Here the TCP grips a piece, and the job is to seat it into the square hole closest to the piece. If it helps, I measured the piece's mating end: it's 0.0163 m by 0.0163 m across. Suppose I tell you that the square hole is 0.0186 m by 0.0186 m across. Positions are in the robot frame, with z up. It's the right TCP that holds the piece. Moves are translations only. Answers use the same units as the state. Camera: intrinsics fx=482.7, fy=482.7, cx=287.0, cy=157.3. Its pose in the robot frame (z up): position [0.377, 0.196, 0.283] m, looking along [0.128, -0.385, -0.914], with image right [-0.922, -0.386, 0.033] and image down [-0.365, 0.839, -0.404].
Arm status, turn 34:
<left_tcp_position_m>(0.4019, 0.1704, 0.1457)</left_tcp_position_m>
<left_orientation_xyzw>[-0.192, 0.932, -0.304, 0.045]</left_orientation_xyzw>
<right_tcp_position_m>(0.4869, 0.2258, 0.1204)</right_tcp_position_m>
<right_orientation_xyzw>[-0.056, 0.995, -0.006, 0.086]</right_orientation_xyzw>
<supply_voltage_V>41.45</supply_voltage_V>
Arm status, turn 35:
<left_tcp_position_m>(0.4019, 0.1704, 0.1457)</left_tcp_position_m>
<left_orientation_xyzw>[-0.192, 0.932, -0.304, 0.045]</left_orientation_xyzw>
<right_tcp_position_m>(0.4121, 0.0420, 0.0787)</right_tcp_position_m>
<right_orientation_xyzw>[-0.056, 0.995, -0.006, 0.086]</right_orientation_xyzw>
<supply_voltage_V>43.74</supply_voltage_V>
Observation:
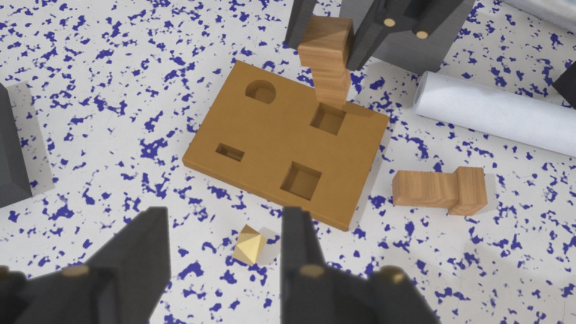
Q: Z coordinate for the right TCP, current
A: 0.0787

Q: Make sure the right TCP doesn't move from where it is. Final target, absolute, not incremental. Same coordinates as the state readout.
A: (0.4121, 0.0420, 0.0787)

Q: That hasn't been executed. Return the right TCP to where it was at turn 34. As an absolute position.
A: (0.4869, 0.2258, 0.1204)
